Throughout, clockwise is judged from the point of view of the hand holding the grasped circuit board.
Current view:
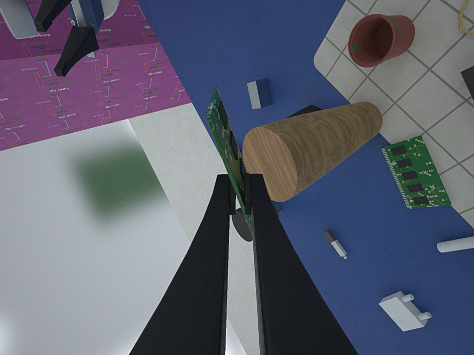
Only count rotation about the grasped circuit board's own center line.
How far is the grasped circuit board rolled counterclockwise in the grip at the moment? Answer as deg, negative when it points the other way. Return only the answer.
16
